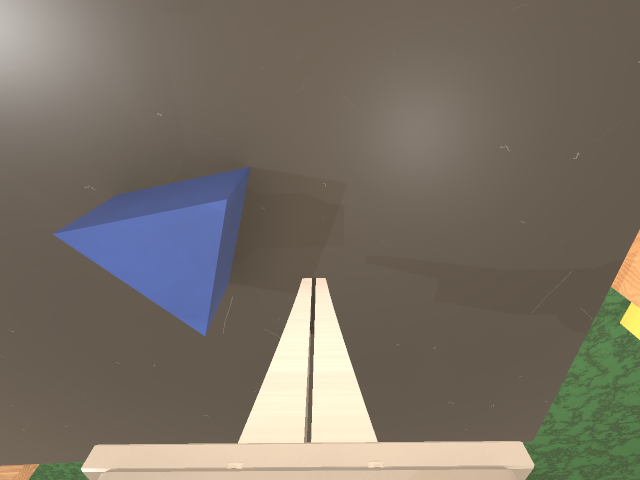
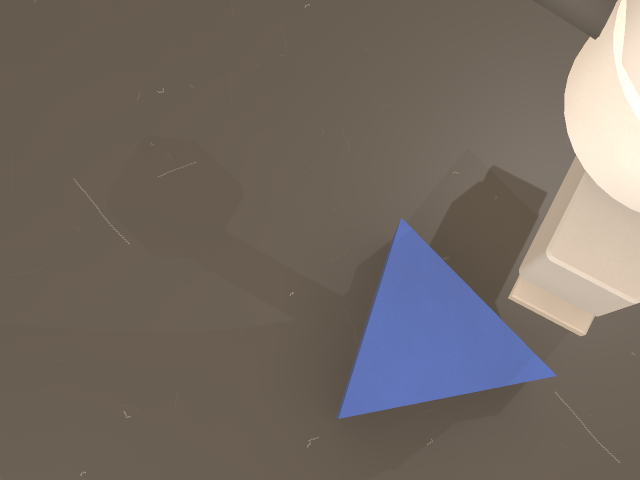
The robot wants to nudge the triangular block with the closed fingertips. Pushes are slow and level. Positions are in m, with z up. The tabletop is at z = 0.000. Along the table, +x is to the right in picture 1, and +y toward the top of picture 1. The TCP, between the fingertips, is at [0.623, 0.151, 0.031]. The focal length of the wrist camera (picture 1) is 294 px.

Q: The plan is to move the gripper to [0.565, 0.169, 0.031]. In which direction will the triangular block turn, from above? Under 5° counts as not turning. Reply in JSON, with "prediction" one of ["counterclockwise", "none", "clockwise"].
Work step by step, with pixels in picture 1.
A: The push goes from [314, 280] to [193, 251].
In picture 1, it goes mostly left.
The center of mass is at [183, 238]. Projected to the push's height, it's at [176, 248].
The push's line passes through the center of mass.
Pushing left, through the center of mass, slides it with almost no turn.
Answer: {"prediction": "none"}
